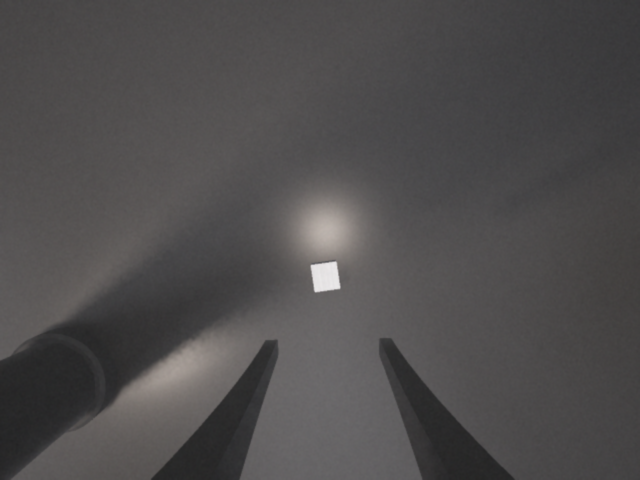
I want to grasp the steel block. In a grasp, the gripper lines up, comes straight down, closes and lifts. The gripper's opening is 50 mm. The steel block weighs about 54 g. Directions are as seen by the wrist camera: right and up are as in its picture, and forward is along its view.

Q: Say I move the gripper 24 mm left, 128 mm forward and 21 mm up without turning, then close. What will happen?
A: A finger hits the steel block on the way in.

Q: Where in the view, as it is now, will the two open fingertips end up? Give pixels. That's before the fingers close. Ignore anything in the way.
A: [268, 277] and [326, 276]

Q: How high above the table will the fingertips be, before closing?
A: 9 mm
